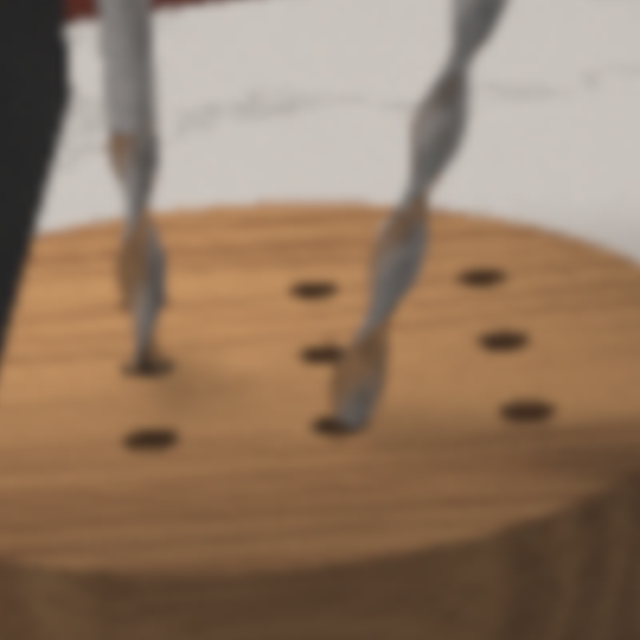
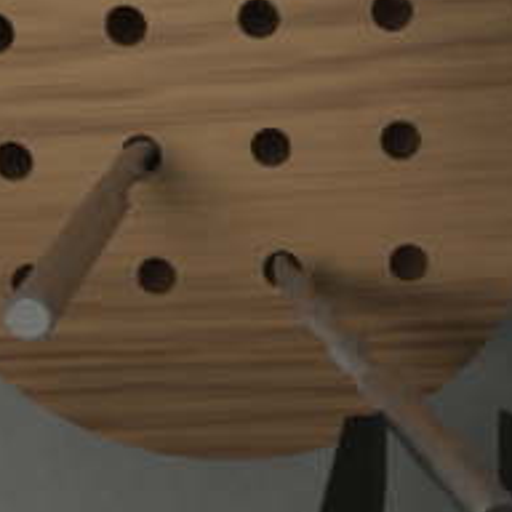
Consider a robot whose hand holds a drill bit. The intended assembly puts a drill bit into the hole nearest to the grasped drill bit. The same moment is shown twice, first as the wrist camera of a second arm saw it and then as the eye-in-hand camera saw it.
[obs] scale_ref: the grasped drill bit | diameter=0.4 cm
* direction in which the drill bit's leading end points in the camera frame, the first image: [-0.30, 0.93, 0.20]
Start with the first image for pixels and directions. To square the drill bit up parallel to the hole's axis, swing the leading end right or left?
right
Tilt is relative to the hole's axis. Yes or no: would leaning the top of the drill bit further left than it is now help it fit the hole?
yes
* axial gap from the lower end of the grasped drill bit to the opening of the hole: 0.5 mm
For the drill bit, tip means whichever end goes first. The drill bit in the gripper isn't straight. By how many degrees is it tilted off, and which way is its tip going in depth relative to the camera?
2°, tip toward the camera
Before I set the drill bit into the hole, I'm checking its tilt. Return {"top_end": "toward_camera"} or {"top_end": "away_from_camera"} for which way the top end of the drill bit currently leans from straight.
{"top_end": "away_from_camera"}
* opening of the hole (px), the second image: (282, 269)
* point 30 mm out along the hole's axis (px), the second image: (250, 379)
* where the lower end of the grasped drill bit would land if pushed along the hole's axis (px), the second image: (286, 267)
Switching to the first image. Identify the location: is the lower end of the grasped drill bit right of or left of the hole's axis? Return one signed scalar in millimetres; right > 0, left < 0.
0.5
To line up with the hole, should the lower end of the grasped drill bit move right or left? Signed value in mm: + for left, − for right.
0.5
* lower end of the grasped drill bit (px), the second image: (286, 269)
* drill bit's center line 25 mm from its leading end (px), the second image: (349, 345)
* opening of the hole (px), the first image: (339, 425)
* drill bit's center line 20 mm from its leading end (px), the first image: (426, 166)
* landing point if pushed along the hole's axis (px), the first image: (346, 423)
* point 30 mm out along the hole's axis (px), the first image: (321, 33)
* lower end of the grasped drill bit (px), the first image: (346, 417)
